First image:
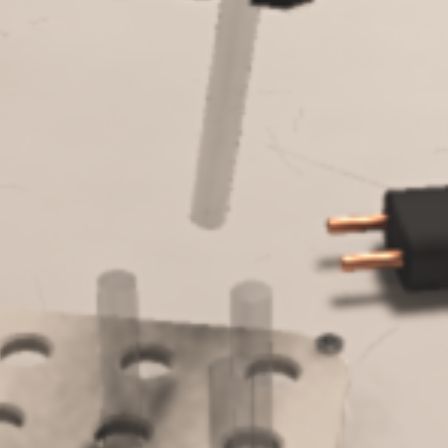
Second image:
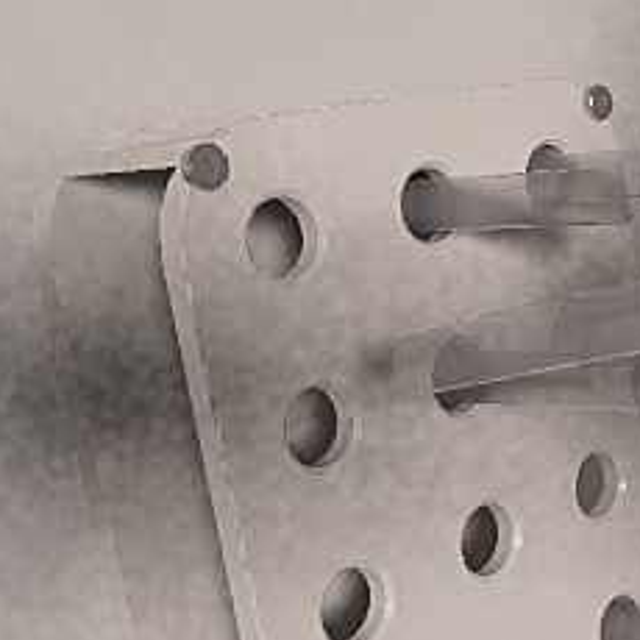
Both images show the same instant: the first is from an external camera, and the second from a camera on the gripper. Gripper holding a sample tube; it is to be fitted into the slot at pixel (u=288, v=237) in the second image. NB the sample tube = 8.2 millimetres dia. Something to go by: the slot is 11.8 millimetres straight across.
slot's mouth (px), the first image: (270, 371)
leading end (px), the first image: (207, 218)
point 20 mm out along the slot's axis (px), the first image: (270, 293)
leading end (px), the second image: (413, 363)
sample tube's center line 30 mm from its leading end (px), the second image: (607, 323)
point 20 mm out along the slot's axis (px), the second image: (385, 233)
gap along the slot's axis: 31.7 mm
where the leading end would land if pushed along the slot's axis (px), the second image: (252, 359)
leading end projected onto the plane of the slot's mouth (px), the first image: (208, 341)

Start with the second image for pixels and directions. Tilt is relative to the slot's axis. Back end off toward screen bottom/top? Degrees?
Toward screen top, 10°

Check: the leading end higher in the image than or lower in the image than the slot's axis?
lower

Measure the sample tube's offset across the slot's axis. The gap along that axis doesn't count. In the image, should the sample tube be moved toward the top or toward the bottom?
Top

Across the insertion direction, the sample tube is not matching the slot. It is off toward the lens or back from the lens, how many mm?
Toward the lens, 6.0 mm.

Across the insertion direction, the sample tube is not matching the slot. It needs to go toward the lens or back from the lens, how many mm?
Back from the lens, 6.0 mm.

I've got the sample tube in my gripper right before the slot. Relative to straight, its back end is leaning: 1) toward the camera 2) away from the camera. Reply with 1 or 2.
2

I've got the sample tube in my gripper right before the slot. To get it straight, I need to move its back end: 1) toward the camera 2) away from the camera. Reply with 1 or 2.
1

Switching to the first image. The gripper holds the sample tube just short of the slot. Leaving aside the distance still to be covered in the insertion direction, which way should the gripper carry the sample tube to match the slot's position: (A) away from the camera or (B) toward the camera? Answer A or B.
B
